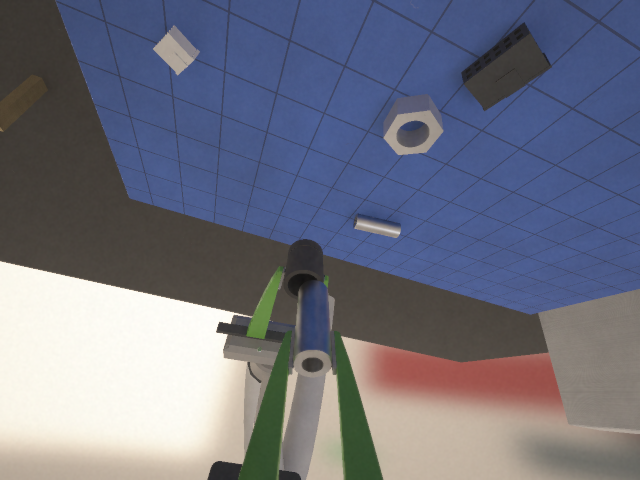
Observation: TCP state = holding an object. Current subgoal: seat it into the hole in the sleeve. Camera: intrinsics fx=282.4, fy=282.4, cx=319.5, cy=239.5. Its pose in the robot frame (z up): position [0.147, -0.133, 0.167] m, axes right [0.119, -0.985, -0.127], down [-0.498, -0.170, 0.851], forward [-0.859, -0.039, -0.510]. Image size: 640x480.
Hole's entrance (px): (303, 285)
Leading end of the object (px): (313, 292)
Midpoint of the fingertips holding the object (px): (312, 333)
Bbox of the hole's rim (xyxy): [287, 273, 319, 297]
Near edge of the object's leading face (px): (314, 280)
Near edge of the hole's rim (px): (303, 273)
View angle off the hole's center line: 42°
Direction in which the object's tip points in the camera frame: [-0.01, -0.46, 0.89]
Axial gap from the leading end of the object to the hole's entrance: 1 mm
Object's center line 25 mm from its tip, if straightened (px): (312, 322)
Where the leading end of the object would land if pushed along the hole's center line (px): (313, 290)
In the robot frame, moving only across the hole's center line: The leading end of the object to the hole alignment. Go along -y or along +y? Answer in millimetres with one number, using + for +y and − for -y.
7
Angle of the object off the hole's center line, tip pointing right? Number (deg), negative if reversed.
0
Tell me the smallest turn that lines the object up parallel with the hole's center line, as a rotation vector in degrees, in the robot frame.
[0, -5, 0]
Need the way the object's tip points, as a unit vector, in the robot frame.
[-0.53, 0.06, -0.84]
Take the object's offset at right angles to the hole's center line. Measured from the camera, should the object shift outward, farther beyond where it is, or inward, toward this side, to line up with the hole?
Inward
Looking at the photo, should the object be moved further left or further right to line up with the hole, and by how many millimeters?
Further left, 6 mm
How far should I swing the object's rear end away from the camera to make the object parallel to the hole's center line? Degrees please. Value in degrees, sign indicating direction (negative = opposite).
5
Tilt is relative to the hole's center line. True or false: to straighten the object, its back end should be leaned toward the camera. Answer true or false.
false
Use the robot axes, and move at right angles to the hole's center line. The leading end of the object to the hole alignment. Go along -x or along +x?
+x
